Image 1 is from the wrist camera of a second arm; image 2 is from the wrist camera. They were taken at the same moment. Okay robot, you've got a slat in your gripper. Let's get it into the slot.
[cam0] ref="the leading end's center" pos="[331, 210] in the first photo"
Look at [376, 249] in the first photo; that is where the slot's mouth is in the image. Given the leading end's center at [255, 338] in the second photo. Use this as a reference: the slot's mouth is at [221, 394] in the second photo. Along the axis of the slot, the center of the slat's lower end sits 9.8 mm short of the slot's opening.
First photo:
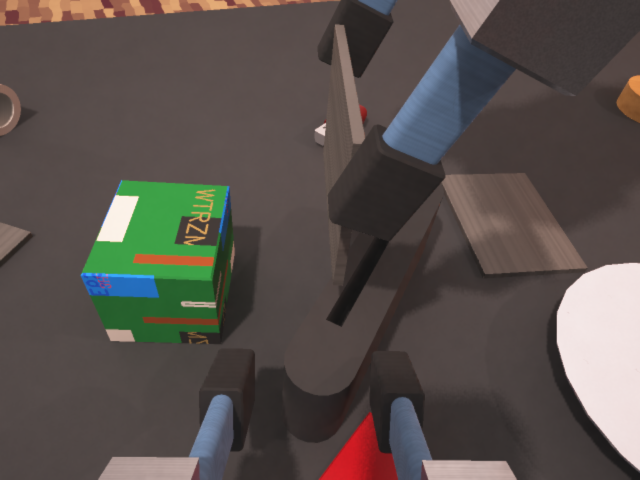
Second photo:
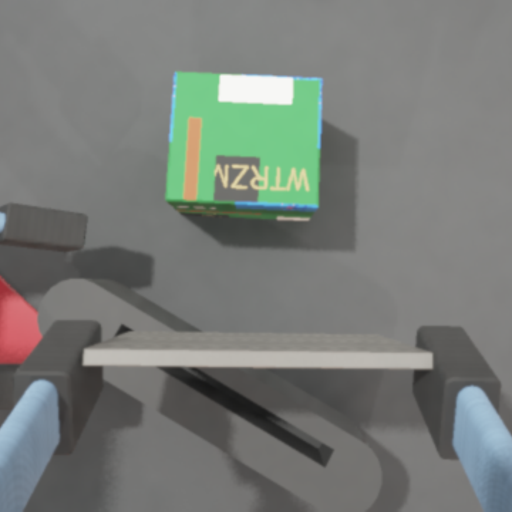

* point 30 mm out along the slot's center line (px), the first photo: [392, 185]
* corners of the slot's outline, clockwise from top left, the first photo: [402, 191], [414, 195], [341, 327], [325, 319]
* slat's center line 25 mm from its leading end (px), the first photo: [338, 150]
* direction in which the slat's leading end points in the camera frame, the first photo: [-0.08, 0.71, 0.70]
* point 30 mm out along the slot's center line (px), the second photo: [214, 416]
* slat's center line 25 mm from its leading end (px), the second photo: [257, 347]
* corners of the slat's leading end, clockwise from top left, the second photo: [130, 331], [377, 334], [377, 345], [129, 342]
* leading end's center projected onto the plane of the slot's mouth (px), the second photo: [255, 335]
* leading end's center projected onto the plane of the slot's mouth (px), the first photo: [328, 229]

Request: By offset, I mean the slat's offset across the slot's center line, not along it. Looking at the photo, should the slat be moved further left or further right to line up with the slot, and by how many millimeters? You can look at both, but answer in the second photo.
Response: Further left, 9.4 mm

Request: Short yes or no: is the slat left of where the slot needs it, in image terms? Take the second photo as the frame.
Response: No

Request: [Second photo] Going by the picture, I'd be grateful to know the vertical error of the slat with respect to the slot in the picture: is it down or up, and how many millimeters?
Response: Up, 16.2 mm

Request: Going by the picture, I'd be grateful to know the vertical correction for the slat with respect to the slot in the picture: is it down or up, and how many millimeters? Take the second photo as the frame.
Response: Down, 16.2 mm

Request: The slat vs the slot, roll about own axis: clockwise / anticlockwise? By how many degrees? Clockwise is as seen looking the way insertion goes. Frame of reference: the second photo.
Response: 29° anticlockwise

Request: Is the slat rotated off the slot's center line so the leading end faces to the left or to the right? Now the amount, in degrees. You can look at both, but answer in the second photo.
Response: 2° left

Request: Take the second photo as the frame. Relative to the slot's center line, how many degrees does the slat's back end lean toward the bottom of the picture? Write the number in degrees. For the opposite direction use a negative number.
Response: 0

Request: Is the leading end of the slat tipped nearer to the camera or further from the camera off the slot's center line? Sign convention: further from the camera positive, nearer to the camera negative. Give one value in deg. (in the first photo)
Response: -2

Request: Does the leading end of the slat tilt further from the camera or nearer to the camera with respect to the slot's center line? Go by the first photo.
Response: nearer
